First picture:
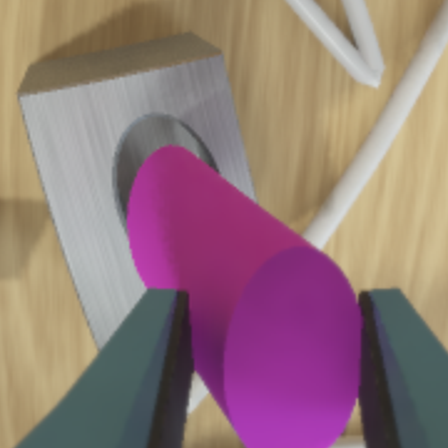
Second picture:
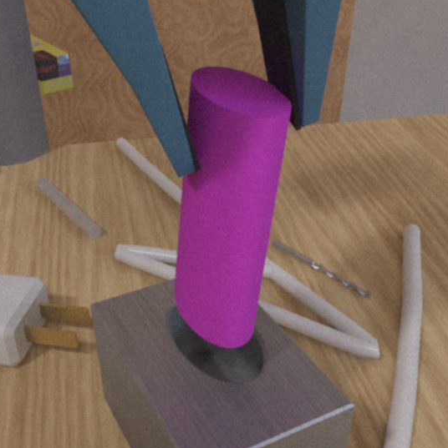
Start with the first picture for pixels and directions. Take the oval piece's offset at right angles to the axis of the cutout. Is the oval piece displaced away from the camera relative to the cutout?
Yes

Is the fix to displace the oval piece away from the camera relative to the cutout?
No

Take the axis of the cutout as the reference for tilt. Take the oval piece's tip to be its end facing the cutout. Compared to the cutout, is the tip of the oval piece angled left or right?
Left.

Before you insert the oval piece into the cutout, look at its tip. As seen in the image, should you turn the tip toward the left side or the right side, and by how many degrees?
The right side, 6.7 degrees

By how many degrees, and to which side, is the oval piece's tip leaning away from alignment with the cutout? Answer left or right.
6.7 degrees, left

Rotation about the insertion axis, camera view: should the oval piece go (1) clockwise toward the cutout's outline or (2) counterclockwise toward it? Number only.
2

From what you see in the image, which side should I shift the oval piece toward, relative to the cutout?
The right
